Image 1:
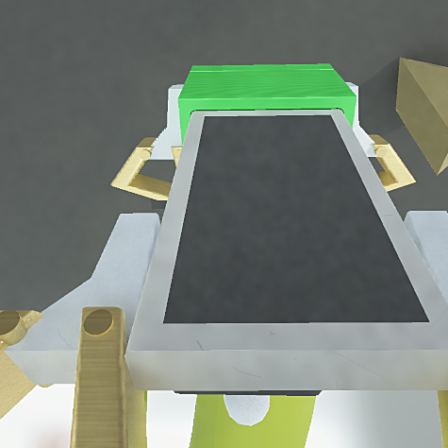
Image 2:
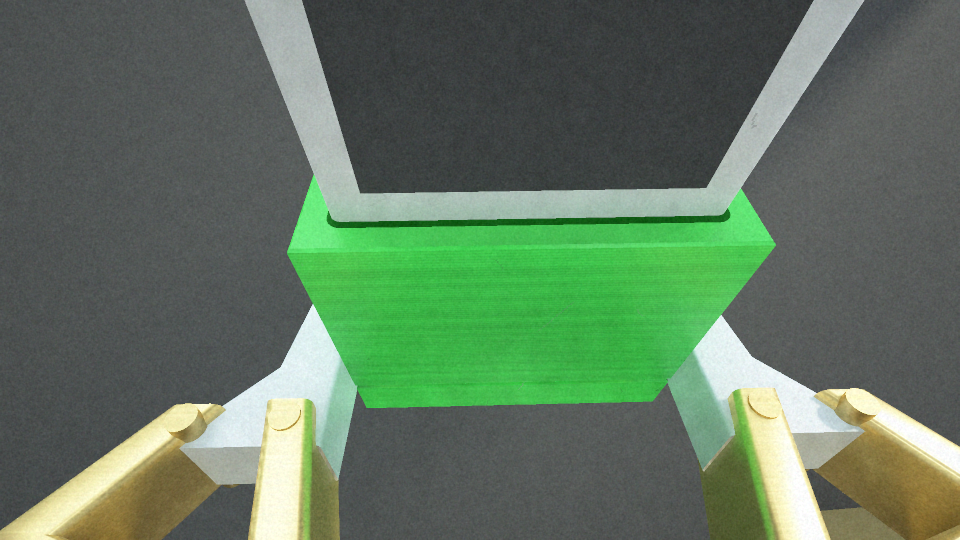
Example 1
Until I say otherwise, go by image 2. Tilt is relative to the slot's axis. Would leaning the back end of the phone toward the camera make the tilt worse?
Yes
